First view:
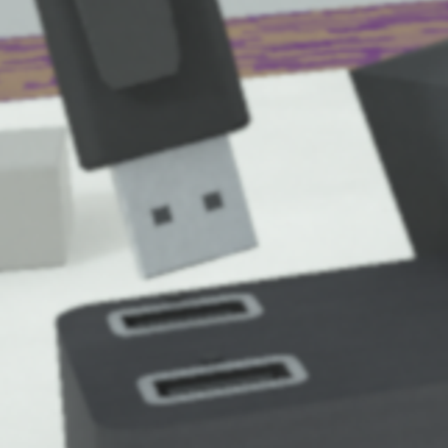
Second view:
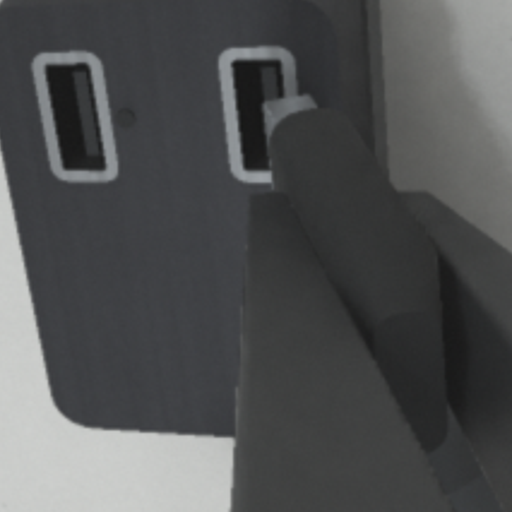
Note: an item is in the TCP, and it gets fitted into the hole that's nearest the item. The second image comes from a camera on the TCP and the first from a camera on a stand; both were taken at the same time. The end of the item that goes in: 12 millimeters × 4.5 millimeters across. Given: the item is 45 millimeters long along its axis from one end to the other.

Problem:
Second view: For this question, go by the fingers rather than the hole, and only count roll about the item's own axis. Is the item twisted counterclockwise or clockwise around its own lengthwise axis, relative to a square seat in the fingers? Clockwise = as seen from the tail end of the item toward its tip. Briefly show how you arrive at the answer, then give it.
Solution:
Across its tip, its midline runs from x=268, y=160 to x=316, y=153
Square in the fingers, that would run from x=268, y=157 to x=316, y=156
So it's rolled about 9° counterclockwise
Final answer: counterclockwise

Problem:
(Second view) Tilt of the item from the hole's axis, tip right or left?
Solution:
left

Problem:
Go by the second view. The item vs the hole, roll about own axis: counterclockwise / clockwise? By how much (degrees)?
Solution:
counterclockwise, 1°

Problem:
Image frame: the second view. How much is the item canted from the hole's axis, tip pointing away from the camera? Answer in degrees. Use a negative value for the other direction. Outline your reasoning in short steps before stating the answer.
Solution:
Tip at x=292, y=157
30 mm back along its center line: x=362, y=291
If it were straight, that would be at x=234, y=347
The difference has a component of 78.1 px towards the camera
At about 10.32 px/mm, that's 78.1 / 10.32 = 7.6 mm
Its tail end leans asin(7.6 / 30) = 15° that way, so its tip points away from the camera
Final answer: +15

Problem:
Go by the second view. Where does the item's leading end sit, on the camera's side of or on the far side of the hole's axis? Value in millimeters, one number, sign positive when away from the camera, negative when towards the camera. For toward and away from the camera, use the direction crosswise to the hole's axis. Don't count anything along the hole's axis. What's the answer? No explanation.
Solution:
+1.0

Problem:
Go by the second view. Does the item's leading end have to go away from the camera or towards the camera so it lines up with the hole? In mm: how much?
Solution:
towards, 1.0 mm

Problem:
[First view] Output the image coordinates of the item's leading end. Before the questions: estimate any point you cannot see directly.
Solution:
x=199, y=264

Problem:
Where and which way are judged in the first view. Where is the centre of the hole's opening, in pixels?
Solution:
x=185, y=314

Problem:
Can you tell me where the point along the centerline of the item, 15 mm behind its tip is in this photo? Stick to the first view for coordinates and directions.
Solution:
x=160, y=121

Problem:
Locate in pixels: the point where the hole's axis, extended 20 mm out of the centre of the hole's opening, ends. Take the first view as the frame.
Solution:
x=171, y=119

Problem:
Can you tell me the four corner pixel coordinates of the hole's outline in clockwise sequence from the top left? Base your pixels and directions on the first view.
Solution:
x=119, y=315, x=241, y=298, x=251, y=313, x=126, y=331

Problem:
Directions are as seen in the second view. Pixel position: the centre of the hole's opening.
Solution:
x=261, y=116

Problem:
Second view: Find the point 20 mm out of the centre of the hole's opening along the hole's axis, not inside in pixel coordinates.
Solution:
x=222, y=227

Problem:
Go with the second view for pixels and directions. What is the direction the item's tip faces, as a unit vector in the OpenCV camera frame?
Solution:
[-0.01, -0.38, 0.92]

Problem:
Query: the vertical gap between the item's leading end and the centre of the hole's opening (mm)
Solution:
3.8 mm

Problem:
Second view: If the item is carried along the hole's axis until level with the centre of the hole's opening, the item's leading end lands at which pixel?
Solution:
x=298, y=137

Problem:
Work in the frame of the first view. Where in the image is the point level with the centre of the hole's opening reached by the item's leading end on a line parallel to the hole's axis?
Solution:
x=201, y=300
